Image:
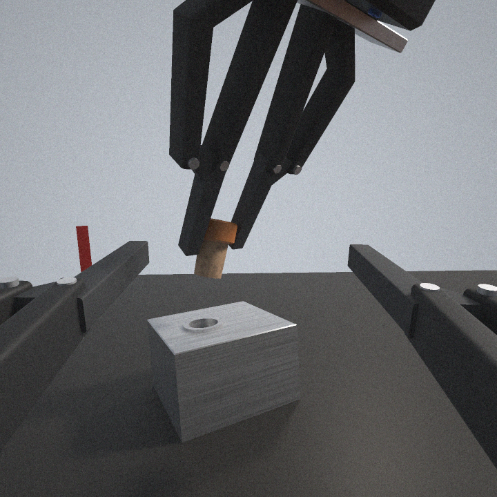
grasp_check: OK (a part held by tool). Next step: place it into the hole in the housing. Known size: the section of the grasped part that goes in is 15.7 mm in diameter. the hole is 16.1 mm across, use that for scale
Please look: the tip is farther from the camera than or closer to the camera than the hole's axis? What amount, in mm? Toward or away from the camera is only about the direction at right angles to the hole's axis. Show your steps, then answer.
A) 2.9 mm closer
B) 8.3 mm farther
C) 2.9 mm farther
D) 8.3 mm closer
Tip at (207, 275), hole at (203, 323)
Gap along the axis ≈ 25.1 mm
Pushed straight in, it lands at (210, 320)
Its miss has a component of 1.6 px farther from the camera
Scale that way ≈ 0.55 px/mm
Offset = 1.6 / 0.55 = 2.9 mm
Answer: C
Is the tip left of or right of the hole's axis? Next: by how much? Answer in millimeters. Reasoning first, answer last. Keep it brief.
Tip at (207, 275), hole at (203, 323)
Gap along the axis ≈ 25.1 mm
Pushed straight in, it lands at (210, 320)
Its miss has a component of 7.9 px right
Scale that way ≈ 1.85 px/mm
Offset = 7.9 / 1.85 = 4.3 mm
Answer: Right, 4.3 mm
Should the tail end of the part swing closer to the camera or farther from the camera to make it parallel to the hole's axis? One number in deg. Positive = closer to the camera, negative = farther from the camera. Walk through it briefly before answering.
If it were straight, the part would be seen about 80° from end-on
It's seen about 83° from end-on
Its tail end leans 83 - 80 = 3° farther from the camera, so its tip points closer to the camera
Answer: 3
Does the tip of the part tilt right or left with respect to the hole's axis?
Left
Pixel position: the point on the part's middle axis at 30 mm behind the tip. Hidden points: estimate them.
(217, 221)
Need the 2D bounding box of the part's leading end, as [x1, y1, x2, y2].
[194, 272, 220, 278]
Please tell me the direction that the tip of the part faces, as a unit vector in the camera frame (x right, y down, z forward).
[-0.19, 0.98, 0.01]
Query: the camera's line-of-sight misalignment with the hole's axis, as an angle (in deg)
73°
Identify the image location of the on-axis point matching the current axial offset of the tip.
(199, 277)
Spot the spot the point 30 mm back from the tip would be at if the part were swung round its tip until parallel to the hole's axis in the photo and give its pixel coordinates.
(203, 220)
